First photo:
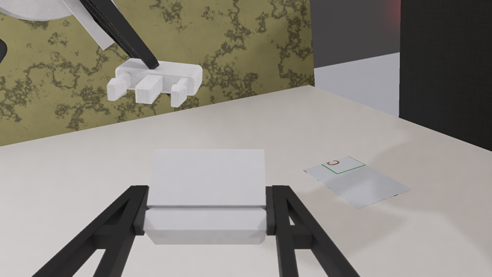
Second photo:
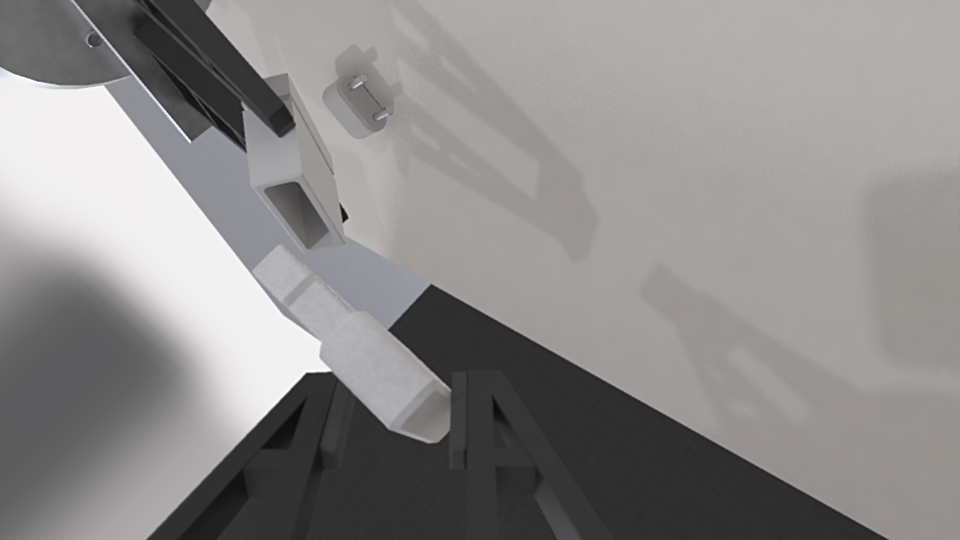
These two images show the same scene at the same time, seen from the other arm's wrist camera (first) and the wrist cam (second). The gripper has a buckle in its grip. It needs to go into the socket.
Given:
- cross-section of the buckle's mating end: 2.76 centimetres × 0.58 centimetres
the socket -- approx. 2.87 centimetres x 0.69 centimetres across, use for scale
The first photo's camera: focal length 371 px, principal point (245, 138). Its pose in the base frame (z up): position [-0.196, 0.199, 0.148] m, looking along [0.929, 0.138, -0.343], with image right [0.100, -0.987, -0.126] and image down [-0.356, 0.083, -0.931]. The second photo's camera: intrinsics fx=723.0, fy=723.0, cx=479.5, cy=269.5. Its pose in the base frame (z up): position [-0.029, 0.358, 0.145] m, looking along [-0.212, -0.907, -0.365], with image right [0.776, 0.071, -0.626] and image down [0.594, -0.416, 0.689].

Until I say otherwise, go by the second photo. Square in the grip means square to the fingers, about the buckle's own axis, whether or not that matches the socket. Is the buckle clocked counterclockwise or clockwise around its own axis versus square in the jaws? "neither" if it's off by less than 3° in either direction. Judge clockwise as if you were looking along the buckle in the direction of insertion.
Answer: counterclockwise

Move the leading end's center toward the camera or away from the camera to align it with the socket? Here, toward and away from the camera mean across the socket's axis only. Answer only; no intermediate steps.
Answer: away

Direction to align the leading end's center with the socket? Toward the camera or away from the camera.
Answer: away

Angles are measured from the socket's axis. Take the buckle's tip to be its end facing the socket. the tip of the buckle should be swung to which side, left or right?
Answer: right

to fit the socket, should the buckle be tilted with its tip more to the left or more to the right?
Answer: right

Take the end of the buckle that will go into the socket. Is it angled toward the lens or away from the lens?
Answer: Away from the lens

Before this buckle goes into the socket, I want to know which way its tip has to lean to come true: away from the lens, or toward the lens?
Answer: Toward the lens

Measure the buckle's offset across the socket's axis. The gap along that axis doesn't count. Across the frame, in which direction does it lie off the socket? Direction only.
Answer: left

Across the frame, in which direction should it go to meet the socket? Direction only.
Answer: right

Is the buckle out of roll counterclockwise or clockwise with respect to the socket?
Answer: counterclockwise

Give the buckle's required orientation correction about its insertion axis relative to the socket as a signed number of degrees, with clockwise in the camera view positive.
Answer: 4°
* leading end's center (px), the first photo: (143, 96)
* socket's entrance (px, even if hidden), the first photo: (210, 156)
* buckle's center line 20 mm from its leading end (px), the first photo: (158, 79)
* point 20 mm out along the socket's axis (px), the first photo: (213, 102)
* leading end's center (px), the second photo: (296, 281)
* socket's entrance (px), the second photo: (303, 218)
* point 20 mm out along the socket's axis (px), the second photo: (315, 307)
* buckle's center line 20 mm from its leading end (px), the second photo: (381, 365)
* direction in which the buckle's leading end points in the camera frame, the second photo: [-0.72, -0.63, 0.28]
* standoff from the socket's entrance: 2.55 cm
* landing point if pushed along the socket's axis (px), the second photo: (278, 149)
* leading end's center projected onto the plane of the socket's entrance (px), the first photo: (131, 162)

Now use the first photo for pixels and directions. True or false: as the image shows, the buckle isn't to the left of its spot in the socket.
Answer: False

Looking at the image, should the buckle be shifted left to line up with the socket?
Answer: No
